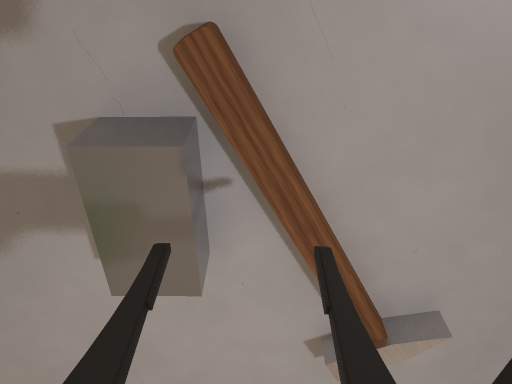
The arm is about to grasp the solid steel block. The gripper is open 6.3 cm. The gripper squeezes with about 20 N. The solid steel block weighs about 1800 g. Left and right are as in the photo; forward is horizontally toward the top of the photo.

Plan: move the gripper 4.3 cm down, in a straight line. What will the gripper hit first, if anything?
The solid steel block

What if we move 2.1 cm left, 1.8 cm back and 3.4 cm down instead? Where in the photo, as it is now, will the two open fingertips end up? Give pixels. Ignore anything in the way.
[150, 232] and [266, 234]

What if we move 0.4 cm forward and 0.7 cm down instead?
[172, 229] and [313, 232]
